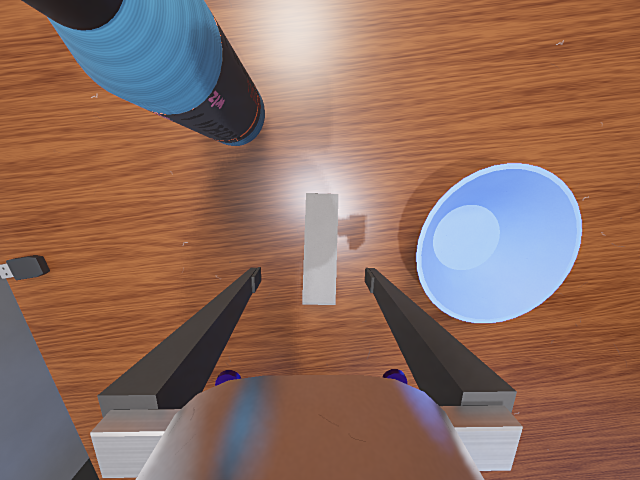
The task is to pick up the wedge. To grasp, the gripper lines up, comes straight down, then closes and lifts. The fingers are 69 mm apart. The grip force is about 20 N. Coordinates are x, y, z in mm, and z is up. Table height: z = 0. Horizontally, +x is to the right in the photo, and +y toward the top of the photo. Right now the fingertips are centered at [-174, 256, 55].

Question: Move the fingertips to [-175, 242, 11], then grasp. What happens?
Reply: It's held firmly, and lifts cleanly.

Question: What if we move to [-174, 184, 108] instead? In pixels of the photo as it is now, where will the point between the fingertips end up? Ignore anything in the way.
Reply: [313, 444]

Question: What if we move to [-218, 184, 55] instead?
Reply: [253, 366]
